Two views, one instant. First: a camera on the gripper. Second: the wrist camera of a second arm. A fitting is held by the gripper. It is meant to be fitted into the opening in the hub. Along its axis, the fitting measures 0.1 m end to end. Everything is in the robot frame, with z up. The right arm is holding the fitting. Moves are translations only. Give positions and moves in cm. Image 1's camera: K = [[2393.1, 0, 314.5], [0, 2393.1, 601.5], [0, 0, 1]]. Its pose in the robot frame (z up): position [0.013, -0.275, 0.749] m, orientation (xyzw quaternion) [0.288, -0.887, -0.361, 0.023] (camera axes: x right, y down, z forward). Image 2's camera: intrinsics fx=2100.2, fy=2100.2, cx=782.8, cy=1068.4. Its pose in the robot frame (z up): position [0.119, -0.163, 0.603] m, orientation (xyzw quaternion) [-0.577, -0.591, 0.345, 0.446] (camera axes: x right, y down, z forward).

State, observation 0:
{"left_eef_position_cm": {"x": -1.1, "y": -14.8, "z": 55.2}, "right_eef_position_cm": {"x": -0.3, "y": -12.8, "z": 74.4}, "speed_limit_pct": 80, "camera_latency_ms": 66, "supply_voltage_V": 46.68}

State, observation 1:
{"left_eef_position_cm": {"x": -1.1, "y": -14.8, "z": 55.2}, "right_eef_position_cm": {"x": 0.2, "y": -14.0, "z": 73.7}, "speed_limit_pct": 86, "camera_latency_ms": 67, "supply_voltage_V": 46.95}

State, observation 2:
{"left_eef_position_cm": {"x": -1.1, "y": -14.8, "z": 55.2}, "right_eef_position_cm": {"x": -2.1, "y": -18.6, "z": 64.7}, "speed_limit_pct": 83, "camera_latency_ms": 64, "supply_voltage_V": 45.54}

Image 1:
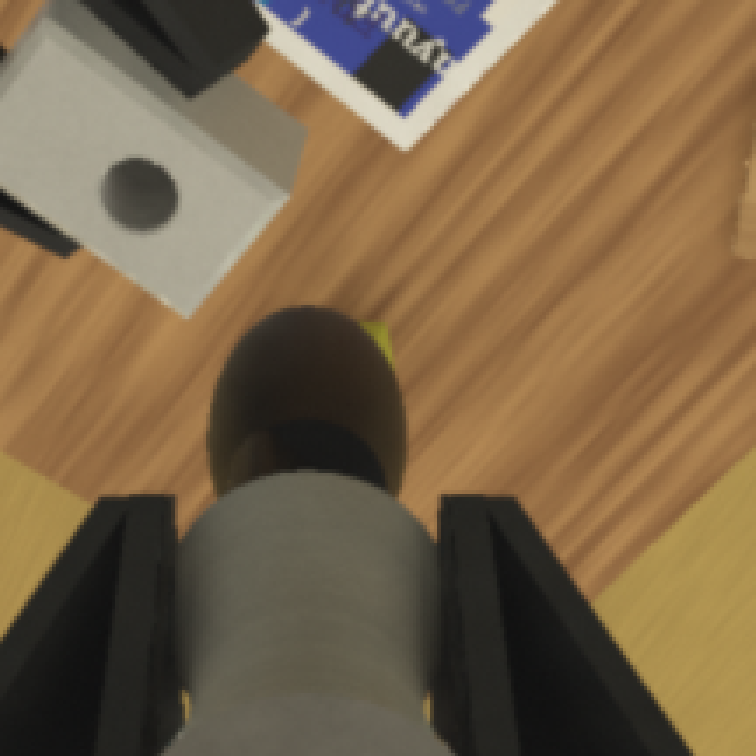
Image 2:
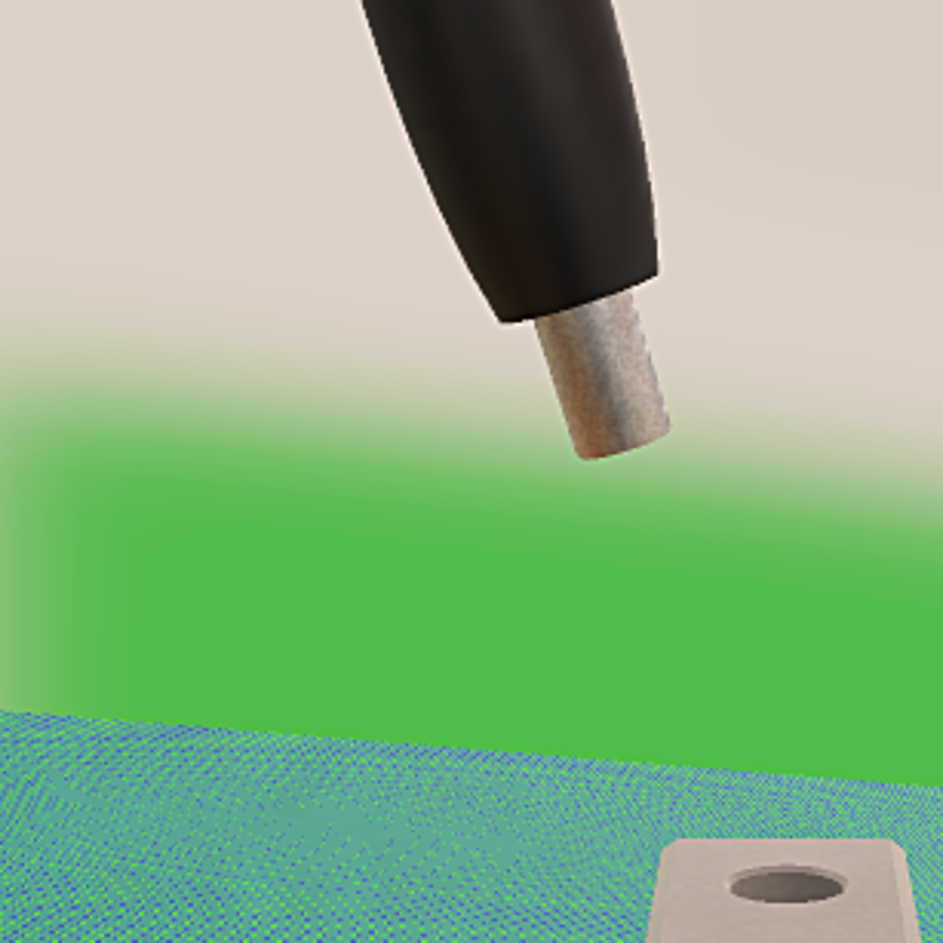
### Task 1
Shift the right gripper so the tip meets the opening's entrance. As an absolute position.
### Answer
{"x": -0.6, "y": -17.3, "z": 62.3}
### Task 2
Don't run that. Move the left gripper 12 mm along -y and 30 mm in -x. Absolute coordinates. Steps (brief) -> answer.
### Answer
Now at {"x": -1.1, "y": -14.8, "z": 55.2}
Move by {"x": -3.0, "y": -1.2, "z": 0.0}
x: -1.1 - 3.0 = -4.1
y: -14.8 - 1.2 = -16.0
z: 55.2 + 0.0 = 55.2
=> {"x": -4.1, "y": -16.0, "z": 55.2}
